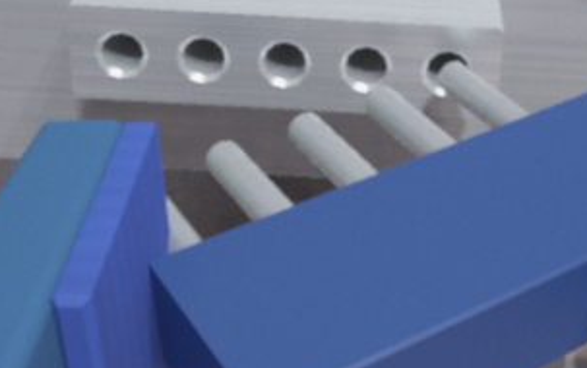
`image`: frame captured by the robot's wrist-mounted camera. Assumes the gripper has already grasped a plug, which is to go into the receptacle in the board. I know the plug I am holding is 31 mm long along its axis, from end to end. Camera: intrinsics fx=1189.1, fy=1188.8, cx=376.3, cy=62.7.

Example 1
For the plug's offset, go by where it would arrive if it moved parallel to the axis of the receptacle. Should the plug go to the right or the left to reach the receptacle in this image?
The left

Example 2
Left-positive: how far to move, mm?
3 mm

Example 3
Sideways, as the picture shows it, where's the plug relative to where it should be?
Too far right

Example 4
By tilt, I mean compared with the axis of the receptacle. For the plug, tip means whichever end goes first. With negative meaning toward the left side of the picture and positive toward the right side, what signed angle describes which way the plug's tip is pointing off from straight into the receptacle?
-34°

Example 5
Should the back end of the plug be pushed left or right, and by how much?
Left, 34°

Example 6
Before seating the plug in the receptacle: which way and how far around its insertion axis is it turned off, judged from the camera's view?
counterclockwise 4°

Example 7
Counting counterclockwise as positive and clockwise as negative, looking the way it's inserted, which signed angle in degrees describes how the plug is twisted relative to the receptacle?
4°

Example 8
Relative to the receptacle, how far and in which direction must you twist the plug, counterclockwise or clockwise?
Twist it 4° clockwise.
